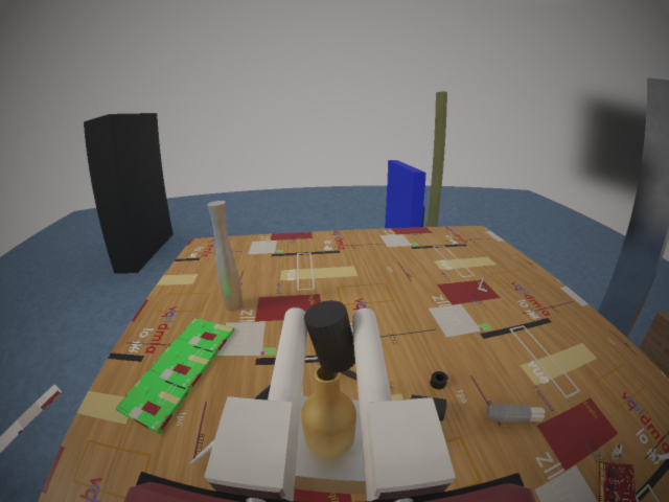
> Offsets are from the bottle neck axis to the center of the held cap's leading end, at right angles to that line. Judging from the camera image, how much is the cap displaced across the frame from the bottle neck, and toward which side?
5.8 mm toward the right
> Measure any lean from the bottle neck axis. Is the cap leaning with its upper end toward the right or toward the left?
Its upper end is leaning toward the left.
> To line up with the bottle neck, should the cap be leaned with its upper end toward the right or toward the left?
Its upper end should be leaned toward the right.
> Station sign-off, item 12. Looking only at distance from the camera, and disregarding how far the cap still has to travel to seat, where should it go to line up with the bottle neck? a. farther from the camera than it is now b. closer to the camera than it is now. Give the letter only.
a
